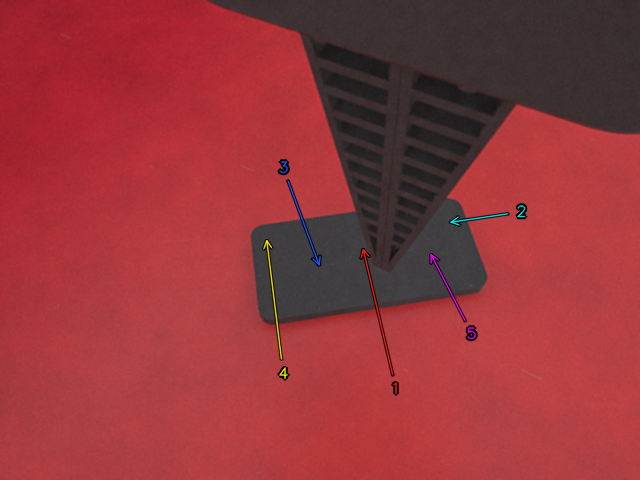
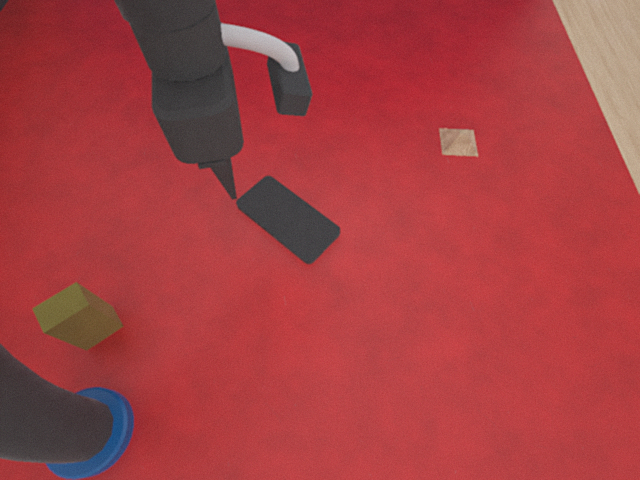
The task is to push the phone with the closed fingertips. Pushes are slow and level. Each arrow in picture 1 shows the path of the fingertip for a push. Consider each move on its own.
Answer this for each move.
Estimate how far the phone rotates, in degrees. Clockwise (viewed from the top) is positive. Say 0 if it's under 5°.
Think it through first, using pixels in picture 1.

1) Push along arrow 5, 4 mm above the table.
Center of mass: (365, 258)
Path: (465, 320) to (431, 254)
Looking along the push, its line passes 44 mm right of the center of mass.
Pushing on the right turns it counterclockwise.
Answer: -20

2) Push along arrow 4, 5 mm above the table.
Center of mass: (365, 258)
Path: (281, 359) to (266, 240)
Looking along the push, its line passes 65 mm left of the center of mass.
Pushing on the left turns it clockwise.
Answer: 33
